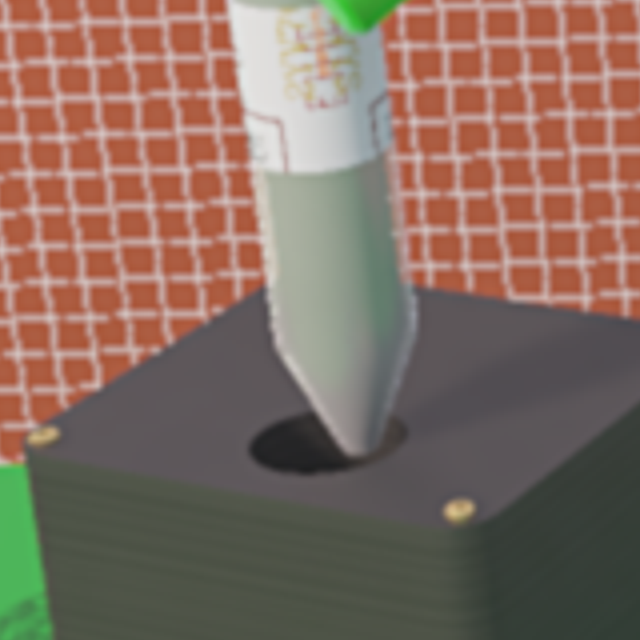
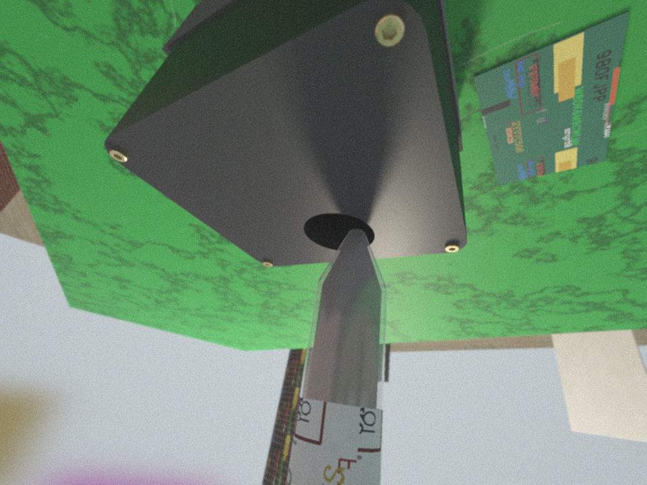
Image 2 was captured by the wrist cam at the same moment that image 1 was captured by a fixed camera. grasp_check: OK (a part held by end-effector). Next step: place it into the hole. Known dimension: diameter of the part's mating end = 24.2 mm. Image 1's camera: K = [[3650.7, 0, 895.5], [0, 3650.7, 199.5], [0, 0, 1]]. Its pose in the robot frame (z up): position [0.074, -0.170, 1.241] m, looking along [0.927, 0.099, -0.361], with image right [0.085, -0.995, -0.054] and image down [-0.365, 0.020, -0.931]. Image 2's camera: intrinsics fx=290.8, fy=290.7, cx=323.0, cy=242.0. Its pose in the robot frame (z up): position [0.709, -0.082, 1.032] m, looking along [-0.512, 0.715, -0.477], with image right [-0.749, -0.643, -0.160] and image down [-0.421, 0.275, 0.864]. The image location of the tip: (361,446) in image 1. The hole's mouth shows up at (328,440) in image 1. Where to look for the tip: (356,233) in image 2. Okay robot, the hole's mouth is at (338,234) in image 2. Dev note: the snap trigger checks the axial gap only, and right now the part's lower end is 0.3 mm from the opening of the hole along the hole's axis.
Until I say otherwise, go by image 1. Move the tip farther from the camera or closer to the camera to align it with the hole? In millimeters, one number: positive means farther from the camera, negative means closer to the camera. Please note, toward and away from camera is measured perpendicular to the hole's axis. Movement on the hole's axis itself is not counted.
5
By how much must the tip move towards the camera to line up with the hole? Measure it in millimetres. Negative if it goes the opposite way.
-5
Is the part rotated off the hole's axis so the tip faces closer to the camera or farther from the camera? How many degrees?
2° farther
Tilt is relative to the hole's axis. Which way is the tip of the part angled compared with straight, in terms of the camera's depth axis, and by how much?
Away from the camera, 2°
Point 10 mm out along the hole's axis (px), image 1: (321,389)
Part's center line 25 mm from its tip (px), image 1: (344,317)
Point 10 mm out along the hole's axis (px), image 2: (335,256)
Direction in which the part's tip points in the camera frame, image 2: [0.13, -0.88, 0.46]
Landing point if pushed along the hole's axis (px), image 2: (356,232)
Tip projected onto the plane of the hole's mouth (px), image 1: (361,448)
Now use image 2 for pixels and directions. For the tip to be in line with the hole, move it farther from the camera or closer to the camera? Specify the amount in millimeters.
3 mm farther
